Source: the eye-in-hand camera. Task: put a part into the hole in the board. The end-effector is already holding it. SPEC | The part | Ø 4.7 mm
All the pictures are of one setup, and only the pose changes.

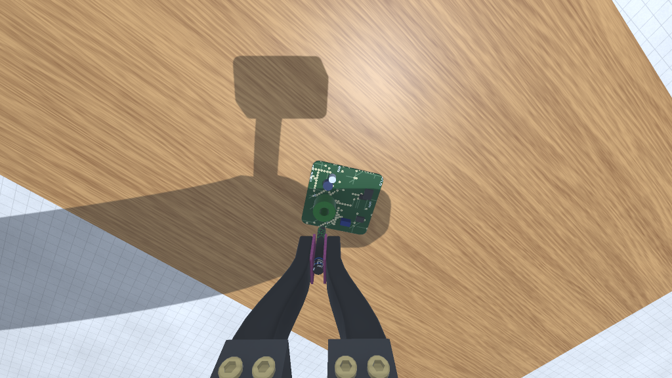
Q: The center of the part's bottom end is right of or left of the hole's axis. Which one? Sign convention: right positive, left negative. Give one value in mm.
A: -0.6
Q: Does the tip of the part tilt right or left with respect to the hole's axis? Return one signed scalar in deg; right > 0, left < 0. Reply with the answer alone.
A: 0
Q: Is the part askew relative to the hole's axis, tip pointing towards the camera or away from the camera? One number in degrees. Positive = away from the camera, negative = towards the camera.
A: 0
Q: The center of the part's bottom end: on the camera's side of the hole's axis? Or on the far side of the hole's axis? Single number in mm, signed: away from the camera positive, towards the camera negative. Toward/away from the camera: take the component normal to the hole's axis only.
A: -4.2

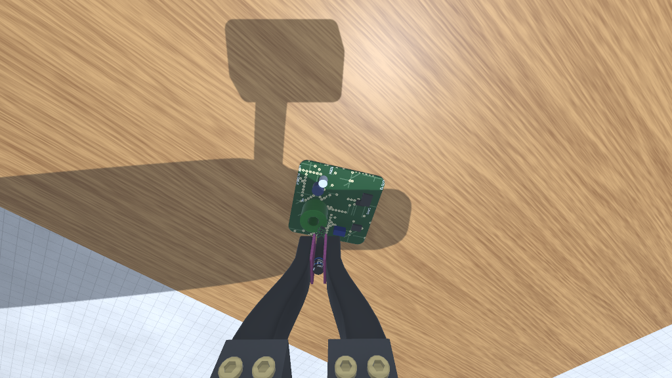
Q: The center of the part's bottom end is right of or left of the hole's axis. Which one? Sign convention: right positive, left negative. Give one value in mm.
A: +5.4
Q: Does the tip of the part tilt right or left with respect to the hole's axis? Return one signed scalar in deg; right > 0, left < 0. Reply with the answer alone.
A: 0
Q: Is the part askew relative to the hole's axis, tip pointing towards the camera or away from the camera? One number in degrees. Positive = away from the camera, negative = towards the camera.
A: +4
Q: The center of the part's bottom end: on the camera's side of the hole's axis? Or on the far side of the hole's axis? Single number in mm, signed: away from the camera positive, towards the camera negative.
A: +2.7

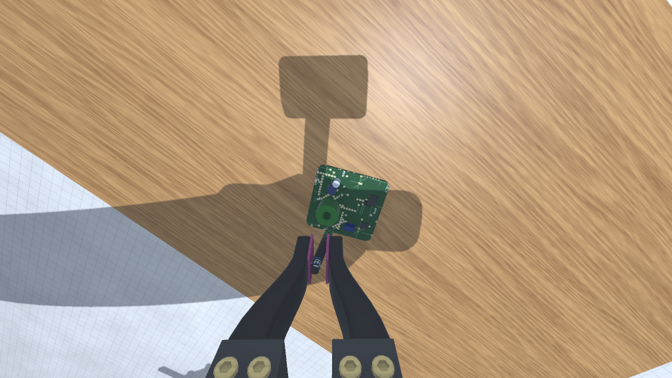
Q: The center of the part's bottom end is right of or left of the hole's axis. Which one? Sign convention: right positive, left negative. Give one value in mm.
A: +4.5
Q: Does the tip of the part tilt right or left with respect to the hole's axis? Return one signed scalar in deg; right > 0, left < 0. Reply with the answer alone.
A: +4
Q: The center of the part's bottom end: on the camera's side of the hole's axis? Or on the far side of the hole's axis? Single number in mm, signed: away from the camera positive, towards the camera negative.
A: -8.2

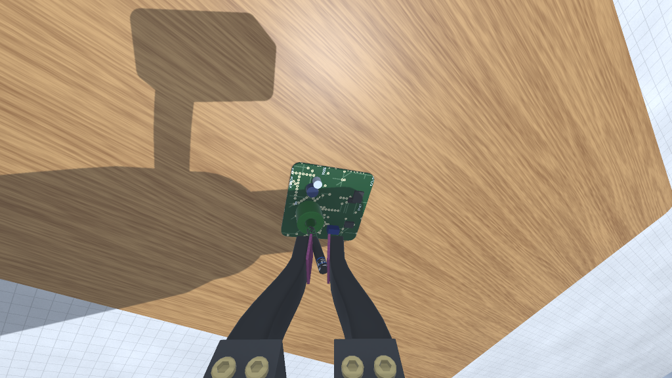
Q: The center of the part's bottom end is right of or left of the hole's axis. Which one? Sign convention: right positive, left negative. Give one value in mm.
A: -0.9
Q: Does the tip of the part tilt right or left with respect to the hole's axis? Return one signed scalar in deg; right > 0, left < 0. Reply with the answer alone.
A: -4
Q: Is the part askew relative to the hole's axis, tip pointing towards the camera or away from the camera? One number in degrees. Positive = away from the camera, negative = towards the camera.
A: +3
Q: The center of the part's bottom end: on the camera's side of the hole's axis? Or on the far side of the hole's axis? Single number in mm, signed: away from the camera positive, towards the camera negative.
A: +2.0

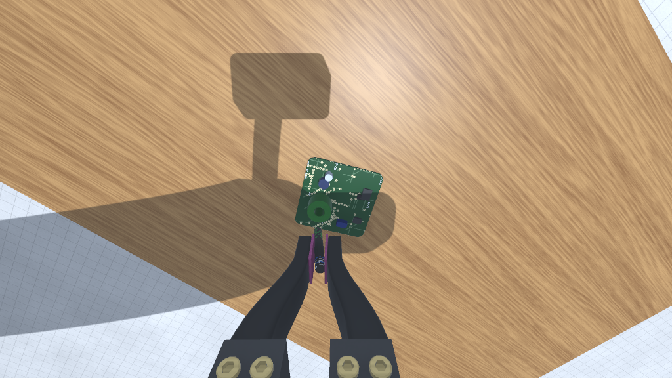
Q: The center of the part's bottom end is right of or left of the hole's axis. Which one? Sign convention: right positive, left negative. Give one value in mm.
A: +0.2
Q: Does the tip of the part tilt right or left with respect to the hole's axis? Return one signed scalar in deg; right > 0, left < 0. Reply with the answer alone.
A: -5
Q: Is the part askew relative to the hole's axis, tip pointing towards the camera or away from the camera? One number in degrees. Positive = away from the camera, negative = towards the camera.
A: +3
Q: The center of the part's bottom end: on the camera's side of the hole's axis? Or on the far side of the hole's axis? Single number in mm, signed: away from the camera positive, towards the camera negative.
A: +1.6

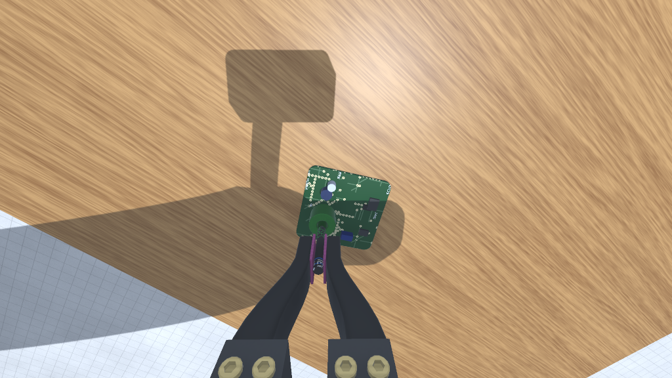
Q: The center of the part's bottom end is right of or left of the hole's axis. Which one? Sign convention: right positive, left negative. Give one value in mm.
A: 0.0
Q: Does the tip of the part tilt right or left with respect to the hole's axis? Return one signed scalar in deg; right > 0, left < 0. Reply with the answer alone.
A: 0
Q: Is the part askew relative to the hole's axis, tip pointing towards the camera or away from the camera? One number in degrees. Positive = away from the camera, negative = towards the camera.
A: 0
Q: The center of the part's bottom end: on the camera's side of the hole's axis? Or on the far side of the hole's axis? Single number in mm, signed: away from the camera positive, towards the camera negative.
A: 0.0

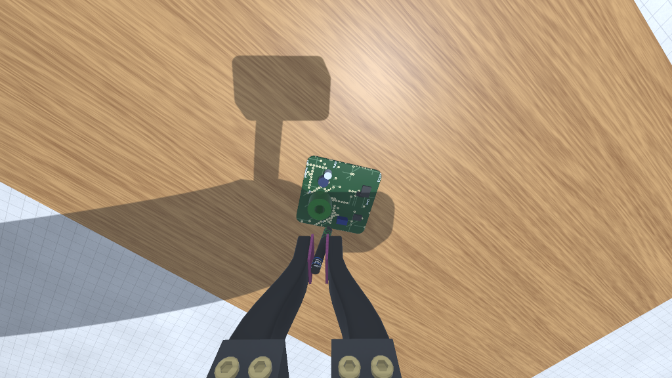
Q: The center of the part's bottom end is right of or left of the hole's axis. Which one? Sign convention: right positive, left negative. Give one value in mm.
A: +6.8
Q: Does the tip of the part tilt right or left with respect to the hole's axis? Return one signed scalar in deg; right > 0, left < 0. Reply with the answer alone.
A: +9
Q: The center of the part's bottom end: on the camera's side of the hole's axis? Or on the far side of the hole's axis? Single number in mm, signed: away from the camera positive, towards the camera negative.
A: +0.5

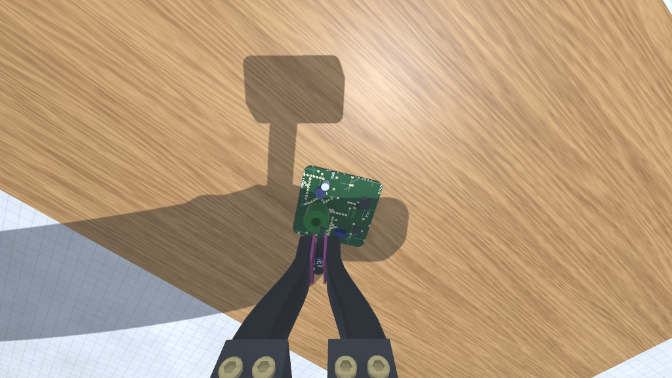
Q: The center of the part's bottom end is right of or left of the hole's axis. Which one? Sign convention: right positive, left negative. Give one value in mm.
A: +4.1
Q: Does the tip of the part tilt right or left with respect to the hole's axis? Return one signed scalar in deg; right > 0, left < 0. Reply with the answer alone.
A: -2
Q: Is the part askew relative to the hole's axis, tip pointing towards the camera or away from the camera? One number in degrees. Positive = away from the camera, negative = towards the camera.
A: 0
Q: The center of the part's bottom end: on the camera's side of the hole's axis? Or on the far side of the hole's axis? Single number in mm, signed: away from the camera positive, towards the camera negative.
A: -3.3
